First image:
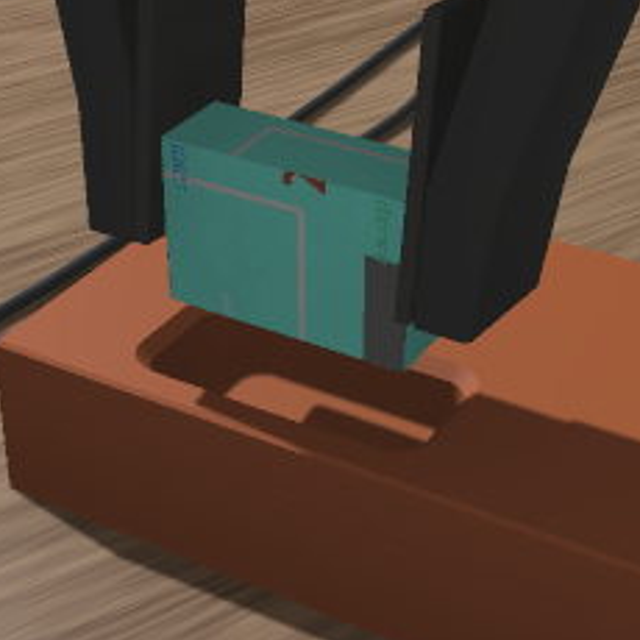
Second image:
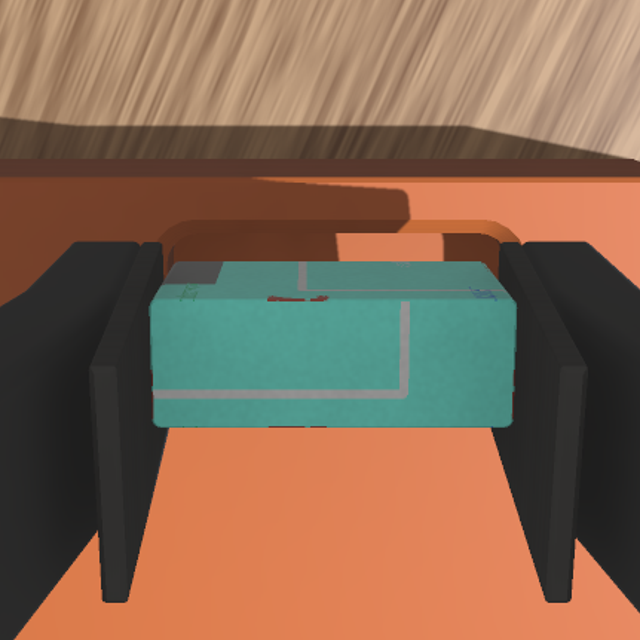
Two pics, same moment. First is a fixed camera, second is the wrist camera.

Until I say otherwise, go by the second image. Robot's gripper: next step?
It's lined up and straight, so slide it straight in.

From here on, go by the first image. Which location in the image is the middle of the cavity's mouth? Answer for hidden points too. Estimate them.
(304,367)

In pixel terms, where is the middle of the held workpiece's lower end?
(306,311)

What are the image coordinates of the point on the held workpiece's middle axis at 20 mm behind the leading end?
(306,181)

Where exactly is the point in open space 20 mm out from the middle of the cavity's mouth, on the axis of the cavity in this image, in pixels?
(304,243)

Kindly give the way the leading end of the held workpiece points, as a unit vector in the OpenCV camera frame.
[0.01, 0.84, 0.55]

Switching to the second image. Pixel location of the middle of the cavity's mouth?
(338,313)

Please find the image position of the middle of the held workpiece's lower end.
(329,317)

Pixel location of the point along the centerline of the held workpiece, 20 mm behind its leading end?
(332,354)

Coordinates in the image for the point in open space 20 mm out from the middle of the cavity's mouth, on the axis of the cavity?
(342,347)

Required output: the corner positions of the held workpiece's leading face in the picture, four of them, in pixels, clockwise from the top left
(172,261), (486,261), (483,371), (174,371)

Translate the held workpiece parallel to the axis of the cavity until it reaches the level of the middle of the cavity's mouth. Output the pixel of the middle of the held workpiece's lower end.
(328,300)

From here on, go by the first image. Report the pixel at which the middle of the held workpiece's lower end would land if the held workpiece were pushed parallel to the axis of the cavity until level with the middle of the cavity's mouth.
(306,375)

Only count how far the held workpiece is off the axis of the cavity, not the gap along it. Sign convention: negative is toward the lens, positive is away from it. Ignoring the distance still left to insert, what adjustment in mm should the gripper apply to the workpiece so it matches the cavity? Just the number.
2.0

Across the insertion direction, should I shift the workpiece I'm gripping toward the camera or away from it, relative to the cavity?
I should shift it away from the camera.
